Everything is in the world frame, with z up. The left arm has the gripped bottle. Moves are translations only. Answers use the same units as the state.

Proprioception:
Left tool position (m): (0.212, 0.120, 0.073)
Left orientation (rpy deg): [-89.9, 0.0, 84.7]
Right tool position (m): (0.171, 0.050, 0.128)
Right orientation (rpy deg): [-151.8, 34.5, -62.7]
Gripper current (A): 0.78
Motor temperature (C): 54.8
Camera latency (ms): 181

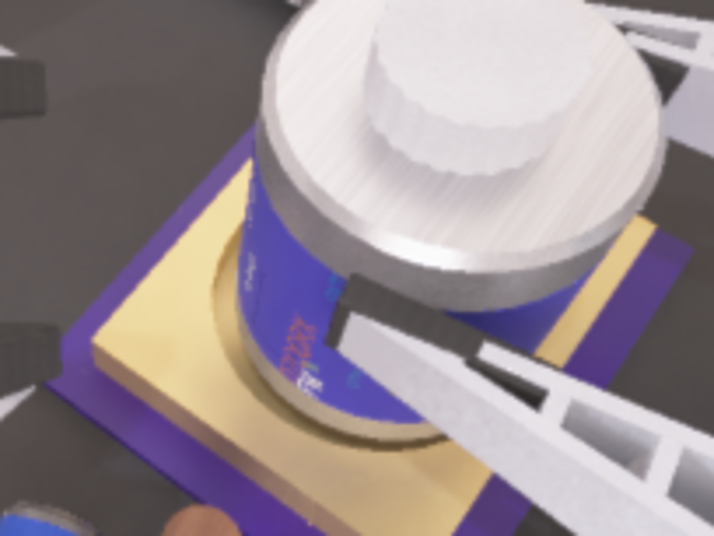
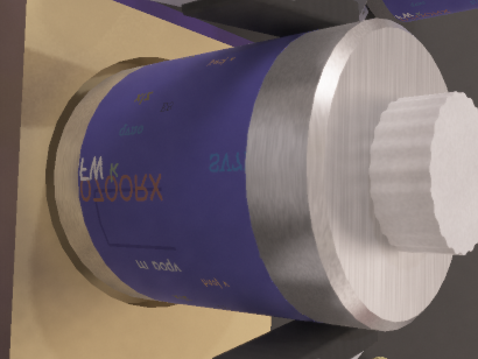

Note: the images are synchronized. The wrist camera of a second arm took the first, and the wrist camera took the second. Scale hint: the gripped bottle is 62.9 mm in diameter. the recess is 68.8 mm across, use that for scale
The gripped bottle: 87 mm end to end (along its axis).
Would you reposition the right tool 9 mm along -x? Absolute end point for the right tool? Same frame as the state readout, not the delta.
(0.162, 0.050, 0.128)
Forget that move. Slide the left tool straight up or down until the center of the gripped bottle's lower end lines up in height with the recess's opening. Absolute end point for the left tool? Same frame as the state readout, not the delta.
(0.212, 0.120, 0.073)
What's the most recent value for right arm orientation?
[-151.8, 34.5, -62.7]
